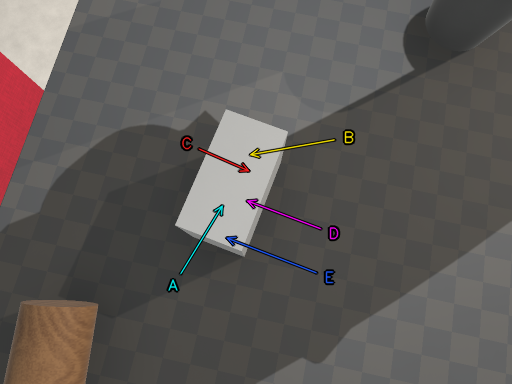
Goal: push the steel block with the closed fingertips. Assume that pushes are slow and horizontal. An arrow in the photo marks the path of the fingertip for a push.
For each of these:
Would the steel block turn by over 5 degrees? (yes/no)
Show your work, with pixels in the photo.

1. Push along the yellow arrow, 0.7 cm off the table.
Center of mass: (235, 189)
Path: (334, 139) to (250, 154)
Looking along the push, its line passes 2.8 cm right of the center of mass.
Pushing on the right turns it counterclockwise.
Answer: yes
